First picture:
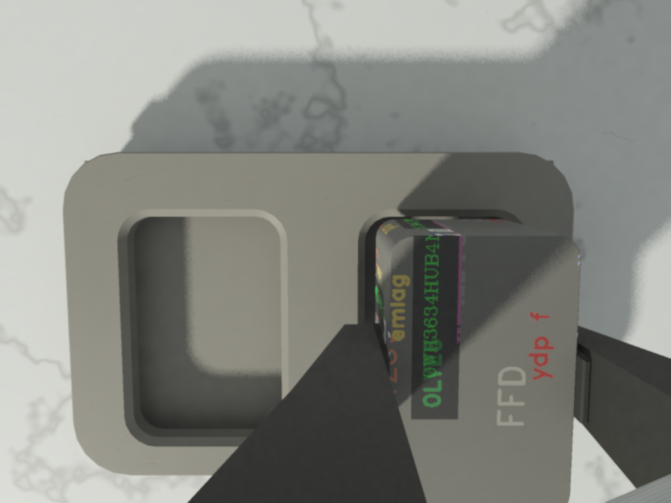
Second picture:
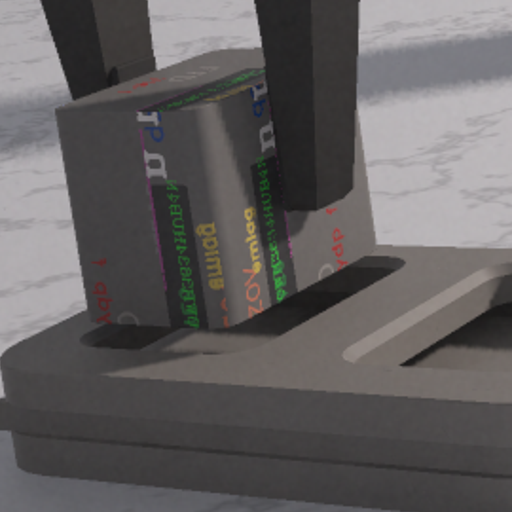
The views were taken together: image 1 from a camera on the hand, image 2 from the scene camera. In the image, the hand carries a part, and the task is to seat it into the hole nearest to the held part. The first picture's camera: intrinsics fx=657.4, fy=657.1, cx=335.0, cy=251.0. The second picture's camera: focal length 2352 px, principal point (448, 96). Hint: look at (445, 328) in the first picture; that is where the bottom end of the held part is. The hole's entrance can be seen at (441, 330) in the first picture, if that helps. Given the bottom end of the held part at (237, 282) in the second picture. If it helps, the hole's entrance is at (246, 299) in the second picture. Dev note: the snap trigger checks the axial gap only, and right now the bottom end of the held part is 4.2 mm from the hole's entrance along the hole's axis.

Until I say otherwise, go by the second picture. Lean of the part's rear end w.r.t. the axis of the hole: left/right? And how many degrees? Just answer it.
0°
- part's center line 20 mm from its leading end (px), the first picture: (459, 348)
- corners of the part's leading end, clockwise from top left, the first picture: (376, 219), (519, 219), (512, 432), (374, 432)
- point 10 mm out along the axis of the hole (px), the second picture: (239, 253)
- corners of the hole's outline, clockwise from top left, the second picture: (75, 342), (252, 254), (408, 259), (240, 352)
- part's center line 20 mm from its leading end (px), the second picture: (222, 189)
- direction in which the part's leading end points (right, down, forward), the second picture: [0.13, 0.97, 0.19]
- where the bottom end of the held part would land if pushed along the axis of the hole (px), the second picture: (240, 302)
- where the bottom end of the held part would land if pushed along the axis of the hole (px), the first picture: (443, 324)

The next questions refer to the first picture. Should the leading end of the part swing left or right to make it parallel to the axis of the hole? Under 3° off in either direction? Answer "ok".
ok
